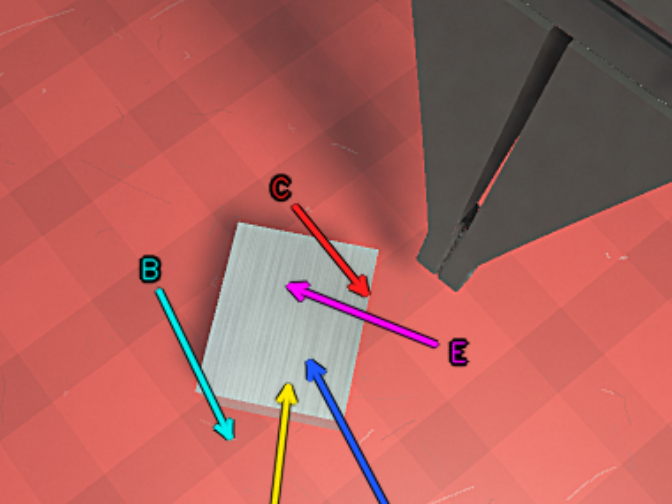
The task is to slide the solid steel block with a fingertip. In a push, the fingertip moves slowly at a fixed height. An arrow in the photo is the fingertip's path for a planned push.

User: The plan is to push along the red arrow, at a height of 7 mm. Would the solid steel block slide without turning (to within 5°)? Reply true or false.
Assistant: false
